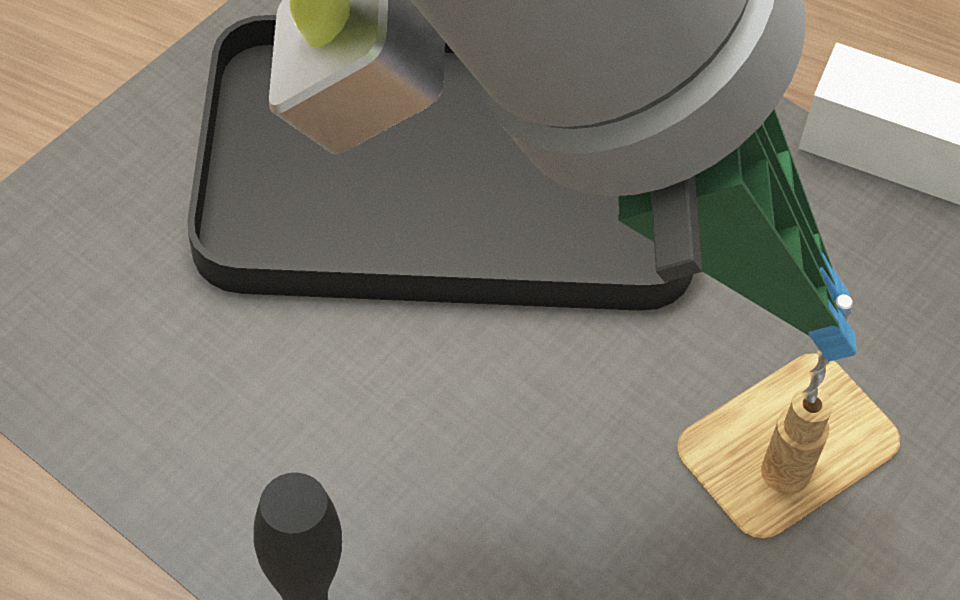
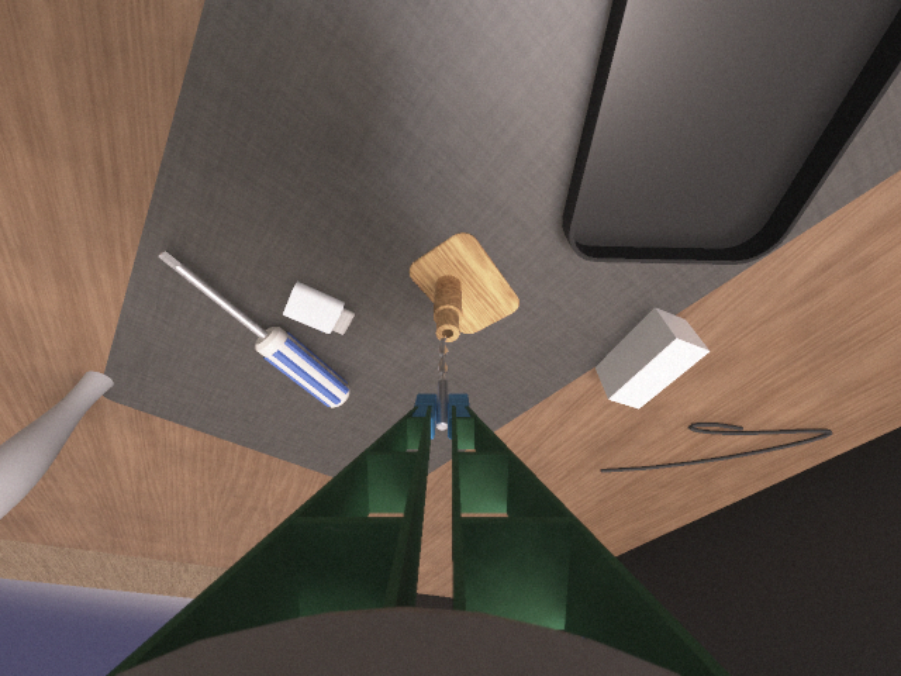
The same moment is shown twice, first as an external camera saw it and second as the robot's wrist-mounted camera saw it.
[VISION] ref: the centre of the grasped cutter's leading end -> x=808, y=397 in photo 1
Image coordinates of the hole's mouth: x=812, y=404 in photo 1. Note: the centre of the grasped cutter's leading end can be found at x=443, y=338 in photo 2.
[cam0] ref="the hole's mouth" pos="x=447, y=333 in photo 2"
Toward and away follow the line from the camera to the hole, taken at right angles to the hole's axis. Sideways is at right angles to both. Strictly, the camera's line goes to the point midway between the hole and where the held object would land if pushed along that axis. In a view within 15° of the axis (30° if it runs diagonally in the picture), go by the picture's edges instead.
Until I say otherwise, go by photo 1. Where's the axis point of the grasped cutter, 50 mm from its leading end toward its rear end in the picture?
x=840, y=311
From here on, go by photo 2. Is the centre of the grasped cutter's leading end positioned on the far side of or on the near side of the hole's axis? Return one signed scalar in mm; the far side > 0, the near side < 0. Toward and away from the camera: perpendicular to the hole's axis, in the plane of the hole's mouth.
-3.0
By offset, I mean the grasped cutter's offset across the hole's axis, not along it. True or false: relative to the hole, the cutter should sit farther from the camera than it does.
True
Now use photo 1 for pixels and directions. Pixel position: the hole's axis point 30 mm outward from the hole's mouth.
x=831, y=355
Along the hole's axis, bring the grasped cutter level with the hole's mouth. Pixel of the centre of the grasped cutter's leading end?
x=803, y=409
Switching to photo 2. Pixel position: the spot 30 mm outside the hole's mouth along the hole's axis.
x=447, y=373
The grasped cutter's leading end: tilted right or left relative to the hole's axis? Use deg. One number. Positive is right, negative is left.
0
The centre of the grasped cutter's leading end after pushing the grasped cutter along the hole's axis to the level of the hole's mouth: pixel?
x=443, y=329
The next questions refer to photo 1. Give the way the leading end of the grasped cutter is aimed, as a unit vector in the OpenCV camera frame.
[-0.03, 0.55, 0.84]
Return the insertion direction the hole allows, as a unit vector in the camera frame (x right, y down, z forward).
[-0.03, 0.54, 0.84]
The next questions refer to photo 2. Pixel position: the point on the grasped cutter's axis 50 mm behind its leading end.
x=442, y=415
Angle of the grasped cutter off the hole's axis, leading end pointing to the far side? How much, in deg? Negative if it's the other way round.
0
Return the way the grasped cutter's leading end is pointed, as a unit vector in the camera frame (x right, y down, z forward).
[0.00, -0.66, 0.75]
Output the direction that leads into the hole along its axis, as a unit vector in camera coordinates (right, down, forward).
[0.00, -0.66, 0.75]
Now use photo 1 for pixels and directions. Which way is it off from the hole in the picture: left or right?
Left
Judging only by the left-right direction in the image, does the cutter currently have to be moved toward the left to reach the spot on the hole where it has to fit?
No
